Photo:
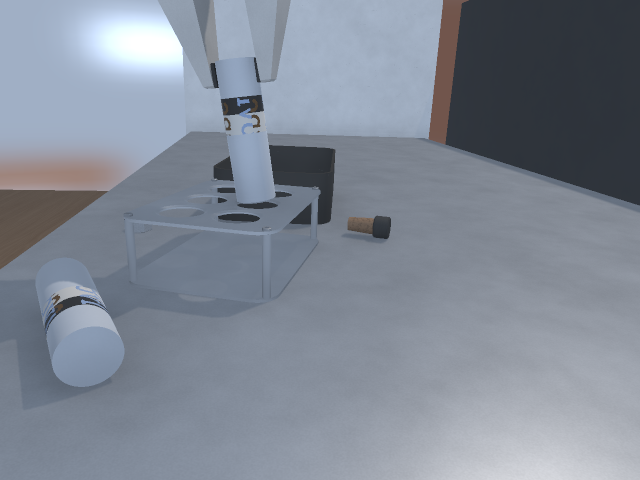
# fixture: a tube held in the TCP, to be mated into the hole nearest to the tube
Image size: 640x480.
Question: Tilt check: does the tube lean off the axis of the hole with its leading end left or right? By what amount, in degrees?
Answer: Right, 8°
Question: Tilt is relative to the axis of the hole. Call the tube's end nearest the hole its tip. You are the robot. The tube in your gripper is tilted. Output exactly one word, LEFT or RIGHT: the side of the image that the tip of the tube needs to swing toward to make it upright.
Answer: LEFT
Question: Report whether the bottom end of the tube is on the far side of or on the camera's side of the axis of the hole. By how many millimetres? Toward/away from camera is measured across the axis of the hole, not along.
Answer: Unclear from this view: somewhere between 0 mm and 12 mm to the far side. A closer look or another angle would help.
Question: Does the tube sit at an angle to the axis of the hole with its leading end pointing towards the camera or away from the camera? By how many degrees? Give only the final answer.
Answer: Towards, 2°
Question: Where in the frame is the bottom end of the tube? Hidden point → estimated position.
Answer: (256, 199)
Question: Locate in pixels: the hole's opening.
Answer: (257, 203)
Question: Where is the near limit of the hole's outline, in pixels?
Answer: (257, 208)
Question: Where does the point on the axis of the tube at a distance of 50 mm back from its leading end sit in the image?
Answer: (245, 123)
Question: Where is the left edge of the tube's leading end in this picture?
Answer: (239, 202)
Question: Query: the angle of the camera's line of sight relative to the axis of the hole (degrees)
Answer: 77°
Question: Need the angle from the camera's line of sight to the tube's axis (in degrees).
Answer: 79°
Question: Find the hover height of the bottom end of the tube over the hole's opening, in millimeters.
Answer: 2 mm
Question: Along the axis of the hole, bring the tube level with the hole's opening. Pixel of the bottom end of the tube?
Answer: (256, 202)
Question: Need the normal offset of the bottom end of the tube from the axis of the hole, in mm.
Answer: 2 mm
